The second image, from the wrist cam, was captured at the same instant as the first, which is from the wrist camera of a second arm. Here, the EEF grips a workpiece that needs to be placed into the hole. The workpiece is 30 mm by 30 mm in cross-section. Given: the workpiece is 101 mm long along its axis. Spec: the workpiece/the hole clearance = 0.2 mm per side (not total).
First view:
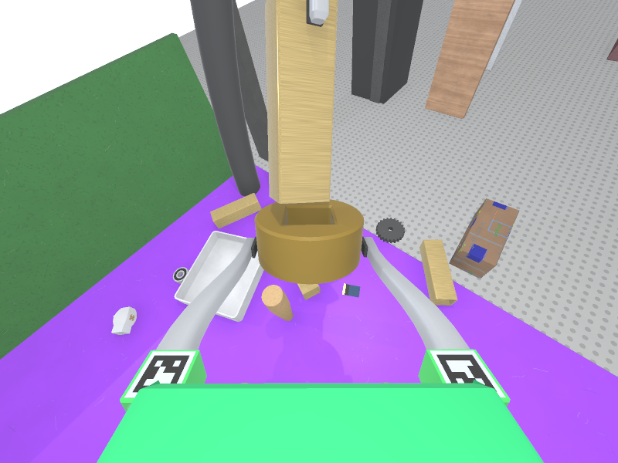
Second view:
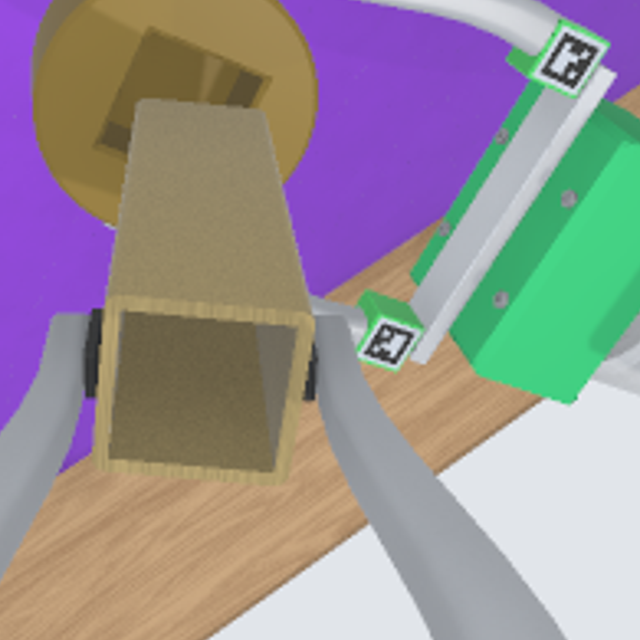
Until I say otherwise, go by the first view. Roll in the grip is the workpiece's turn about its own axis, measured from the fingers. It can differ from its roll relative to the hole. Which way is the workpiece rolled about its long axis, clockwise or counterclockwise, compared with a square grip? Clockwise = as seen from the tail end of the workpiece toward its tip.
clockwise
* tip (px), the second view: x=195, y=165
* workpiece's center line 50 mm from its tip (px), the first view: x=298, y=108

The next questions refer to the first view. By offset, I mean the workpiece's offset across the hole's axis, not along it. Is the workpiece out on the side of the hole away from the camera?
No
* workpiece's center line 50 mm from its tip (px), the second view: x=197, y=251
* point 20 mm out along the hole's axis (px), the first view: x=309, y=183

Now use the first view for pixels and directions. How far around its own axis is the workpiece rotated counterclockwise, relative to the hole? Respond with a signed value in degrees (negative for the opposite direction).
+19

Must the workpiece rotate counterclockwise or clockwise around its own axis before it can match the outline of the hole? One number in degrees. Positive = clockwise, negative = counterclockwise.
+19
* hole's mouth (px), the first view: x=309, y=214
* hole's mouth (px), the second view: x=182, y=113

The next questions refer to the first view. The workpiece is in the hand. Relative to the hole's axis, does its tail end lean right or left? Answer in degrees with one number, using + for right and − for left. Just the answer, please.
+1
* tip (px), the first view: x=298, y=198
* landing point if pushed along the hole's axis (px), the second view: x=188, y=145
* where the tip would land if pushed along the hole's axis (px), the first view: x=298, y=217
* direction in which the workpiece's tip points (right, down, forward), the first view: [-0.01, 0.97, 0.26]

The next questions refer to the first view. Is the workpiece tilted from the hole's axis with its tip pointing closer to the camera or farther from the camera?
closer
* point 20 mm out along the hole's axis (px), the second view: x=194, y=146
